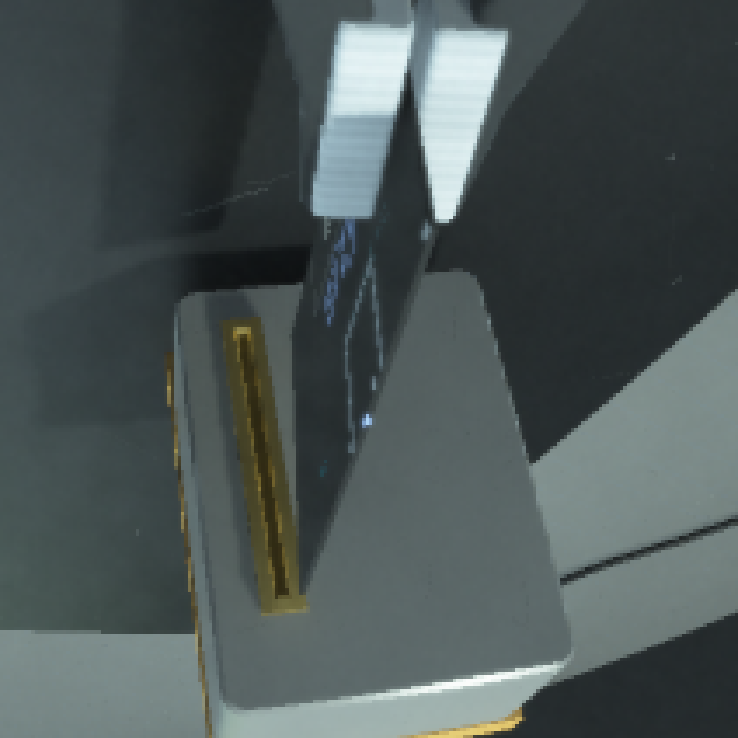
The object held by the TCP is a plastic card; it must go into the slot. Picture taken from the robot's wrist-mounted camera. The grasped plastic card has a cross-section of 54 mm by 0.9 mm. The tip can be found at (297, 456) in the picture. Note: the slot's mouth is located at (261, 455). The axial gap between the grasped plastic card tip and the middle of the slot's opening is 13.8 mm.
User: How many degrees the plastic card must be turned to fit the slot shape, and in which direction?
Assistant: 8° counterclockwise

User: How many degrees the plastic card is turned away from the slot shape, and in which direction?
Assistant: 8° clockwise

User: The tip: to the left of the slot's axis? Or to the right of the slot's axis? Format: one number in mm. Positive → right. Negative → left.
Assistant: 6.4

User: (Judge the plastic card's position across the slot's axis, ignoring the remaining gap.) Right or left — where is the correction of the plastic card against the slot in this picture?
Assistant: Left

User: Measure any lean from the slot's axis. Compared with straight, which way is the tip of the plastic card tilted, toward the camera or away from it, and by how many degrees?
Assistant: Toward the camera, 8°

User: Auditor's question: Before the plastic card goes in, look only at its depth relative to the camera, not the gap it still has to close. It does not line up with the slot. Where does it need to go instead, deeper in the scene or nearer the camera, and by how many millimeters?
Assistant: Deeper in the scene, 5.6 mm

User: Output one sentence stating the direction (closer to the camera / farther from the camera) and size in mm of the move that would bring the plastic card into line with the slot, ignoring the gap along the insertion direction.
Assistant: Move it 5.6 mm farther from the camera.
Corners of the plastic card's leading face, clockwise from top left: (291, 341), (296, 341), (304, 588), (298, 588)
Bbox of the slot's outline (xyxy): [237, 331, 289, 594]
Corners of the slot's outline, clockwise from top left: (237, 332), (248, 331), (289, 593), (276, 594)
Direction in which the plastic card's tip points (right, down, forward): [-0.09, 0.71, 0.70]
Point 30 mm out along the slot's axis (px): (273, 378)
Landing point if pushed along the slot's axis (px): (290, 488)
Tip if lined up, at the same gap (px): (266, 422)
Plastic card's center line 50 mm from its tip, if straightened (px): (330, 301)
